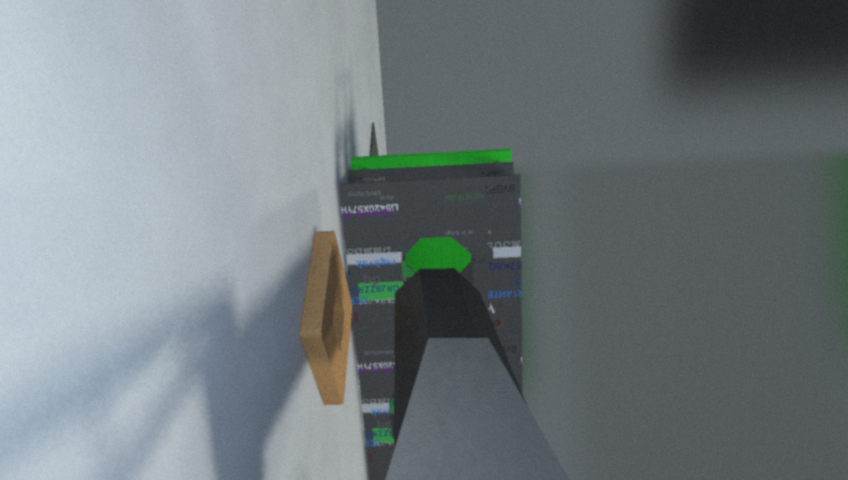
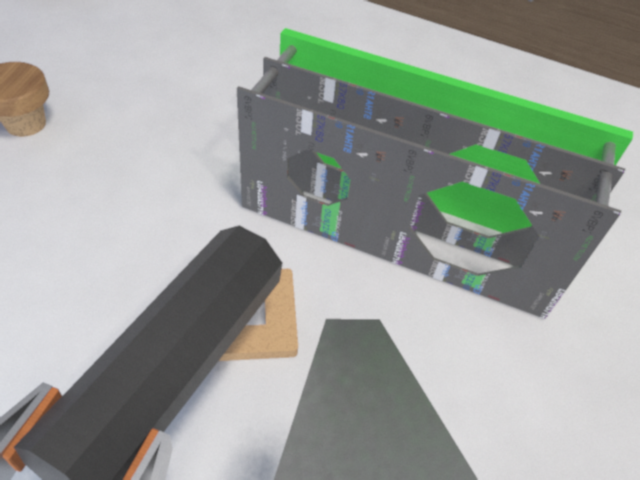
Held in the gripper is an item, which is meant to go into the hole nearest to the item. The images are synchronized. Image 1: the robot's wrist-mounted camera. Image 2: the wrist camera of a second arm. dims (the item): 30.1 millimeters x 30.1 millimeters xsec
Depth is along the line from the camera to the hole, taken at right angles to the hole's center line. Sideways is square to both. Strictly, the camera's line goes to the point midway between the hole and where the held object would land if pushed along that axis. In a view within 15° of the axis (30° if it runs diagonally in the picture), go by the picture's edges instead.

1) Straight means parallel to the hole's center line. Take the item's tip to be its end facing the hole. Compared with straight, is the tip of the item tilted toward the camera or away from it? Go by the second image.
The tip is tilted 2° away from the camera.
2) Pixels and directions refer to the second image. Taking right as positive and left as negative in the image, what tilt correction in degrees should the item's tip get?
-6°
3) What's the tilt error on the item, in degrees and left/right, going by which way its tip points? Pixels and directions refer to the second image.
6° right
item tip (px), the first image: (437, 309)
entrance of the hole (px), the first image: (437, 271)
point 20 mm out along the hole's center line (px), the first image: (437, 289)
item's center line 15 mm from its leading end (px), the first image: (440, 324)
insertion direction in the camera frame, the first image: [0.02, -0.32, 0.95]
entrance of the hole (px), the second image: (317, 178)
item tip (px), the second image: (250, 255)
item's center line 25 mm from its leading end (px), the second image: (215, 296)
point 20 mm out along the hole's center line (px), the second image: (300, 206)
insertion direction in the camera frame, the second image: [0.38, -0.69, 0.61]
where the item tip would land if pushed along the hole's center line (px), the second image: (303, 173)
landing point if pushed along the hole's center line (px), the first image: (437, 255)
